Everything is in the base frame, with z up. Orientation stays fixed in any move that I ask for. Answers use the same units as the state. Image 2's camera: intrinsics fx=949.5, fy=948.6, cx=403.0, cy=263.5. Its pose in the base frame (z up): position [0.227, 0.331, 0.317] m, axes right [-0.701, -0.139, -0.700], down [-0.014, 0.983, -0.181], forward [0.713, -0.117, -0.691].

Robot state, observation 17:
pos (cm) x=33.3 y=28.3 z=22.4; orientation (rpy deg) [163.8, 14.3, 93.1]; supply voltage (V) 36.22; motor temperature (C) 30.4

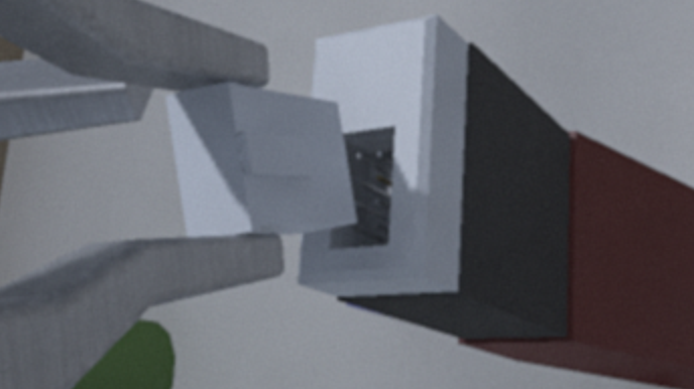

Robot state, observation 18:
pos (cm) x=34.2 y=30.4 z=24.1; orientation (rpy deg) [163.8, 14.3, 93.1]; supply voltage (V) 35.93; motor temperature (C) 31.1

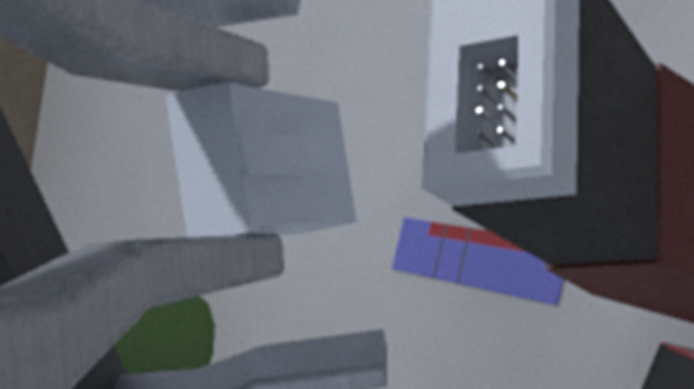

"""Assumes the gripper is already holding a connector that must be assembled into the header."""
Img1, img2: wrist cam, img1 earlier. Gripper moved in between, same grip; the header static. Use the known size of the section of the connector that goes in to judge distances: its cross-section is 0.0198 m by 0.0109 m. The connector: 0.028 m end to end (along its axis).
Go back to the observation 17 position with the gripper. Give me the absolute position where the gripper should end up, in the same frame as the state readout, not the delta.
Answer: x=33.3 y=28.3 z=22.4
